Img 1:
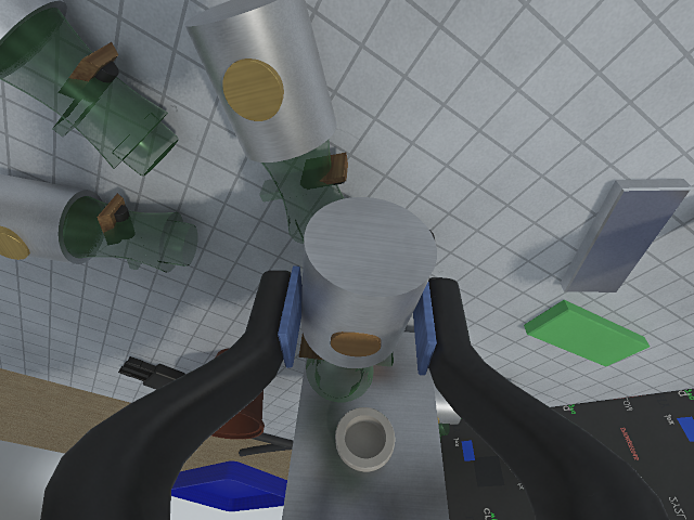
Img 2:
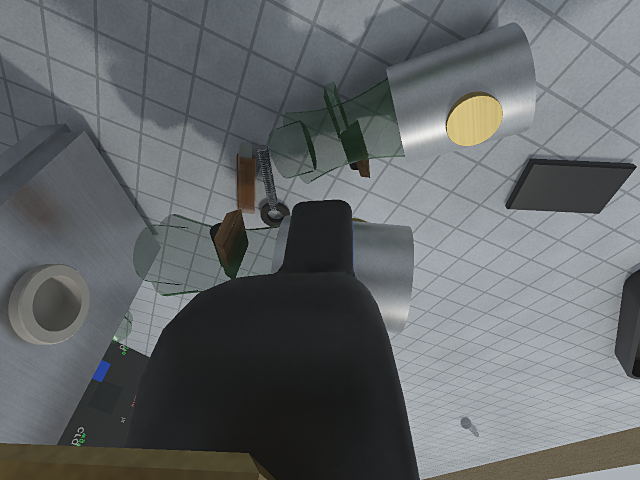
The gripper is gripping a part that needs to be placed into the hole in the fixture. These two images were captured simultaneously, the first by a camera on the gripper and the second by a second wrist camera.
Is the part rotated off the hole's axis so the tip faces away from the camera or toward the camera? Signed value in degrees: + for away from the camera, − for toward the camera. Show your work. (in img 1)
Tip at (338, 375)
50 mm back along its center line: (358, 292)
If it were straight, that would be at (335, 277)
The difference has a component of 12.8 px toward the camera
At about 3.13 px/mm, that's 12.8 / 3.13 = 4.1 mm
Its tail end leans asin(4.1 / 50) = 5° that way, so its tip points away from the camera
Answer: +5
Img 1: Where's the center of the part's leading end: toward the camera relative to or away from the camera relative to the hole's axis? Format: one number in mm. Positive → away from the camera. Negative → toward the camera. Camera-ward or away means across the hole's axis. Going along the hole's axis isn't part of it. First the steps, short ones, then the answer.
Img 1: tip at (338, 375), hole at (365, 436)
Img 2: tip at (150, 252), hole at (59, 303)
Let g be the gap along the axis, d the offset away from img 1's camera, and s the offset to the right in img 1
s ≈ -10.7 mm
In img 1 it looks 17.2 mm out along the axis: 0.33 g + 0.94 d + 0.1 s = 17.2
In img 2 it looks 19.1 mm out along the axis: 0.71 g + 0.41 d + 0.58 s = 19.1
Solving: g = 30.6 mm, d = 8.7 mm
Answer: +8.7
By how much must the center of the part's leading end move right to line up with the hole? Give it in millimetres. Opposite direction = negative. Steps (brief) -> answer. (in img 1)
Tip at (338, 375), hole at (365, 436)
Gap along the axis ≈ 30.9 mm
Pushed straight in, it lands at (338, 412)
Its miss has a component of 27.2 px left
Scale that way ≈ 2.54 px/mm
Offset = 27.2 / 2.54 = 10.7 mm
Answer: +10.7
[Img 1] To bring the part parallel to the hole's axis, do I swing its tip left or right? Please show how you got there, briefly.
Tip at (338, 375)
50 mm back along its center line: (358, 292)
If it were straight, that would be at (335, 277)
The difference has a component of 23.7 px right
At about 4.15 px/mm, that's 23.7 / 4.15 = 5.7 mm
Its tail end leans asin(5.7 / 50) = 7° that way, so its tip points left
Answer: right
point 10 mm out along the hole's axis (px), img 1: (366, 426)
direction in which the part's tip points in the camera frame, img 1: [-0.11, 0.62, 0.77]
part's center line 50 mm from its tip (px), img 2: (332, 271)
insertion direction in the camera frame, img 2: [-0.99, 0.04, 0.14]
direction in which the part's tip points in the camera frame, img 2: [-0.99, -0.09, 0.11]
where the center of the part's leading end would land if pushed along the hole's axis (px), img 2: (51, 257)
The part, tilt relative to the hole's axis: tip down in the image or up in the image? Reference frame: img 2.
up
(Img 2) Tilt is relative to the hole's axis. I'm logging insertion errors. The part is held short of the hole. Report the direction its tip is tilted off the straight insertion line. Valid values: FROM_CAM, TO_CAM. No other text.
TO_CAM
